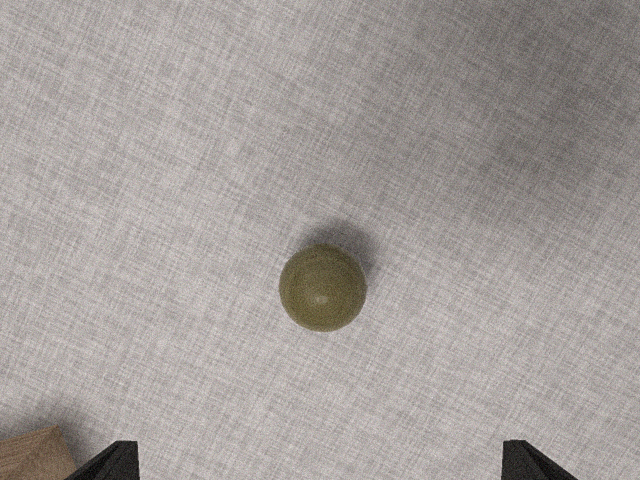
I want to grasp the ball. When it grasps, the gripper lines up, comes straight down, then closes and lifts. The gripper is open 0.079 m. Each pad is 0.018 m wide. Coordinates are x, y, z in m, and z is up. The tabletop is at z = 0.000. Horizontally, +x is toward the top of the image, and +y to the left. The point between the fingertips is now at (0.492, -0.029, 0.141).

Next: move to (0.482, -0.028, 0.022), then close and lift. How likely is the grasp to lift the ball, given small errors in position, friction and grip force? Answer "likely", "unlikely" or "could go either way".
unlikely

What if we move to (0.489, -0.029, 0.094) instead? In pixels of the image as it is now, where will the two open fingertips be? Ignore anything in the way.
(192, 395) and (448, 395)

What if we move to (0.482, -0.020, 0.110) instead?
(145, 443) and (426, 443)

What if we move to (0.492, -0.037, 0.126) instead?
(190, 442) and (510, 441)
